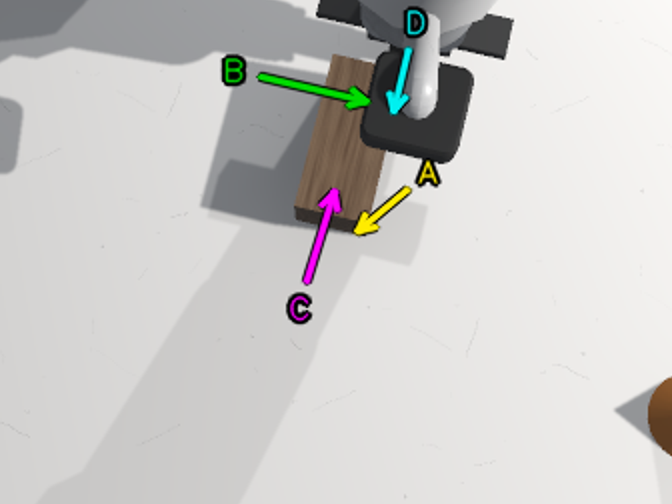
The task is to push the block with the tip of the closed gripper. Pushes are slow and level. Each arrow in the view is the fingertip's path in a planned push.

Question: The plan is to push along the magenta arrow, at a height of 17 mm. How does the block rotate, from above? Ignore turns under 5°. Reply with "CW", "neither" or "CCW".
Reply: neither

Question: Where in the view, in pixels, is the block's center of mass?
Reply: (349, 146)

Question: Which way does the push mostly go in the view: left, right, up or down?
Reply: up
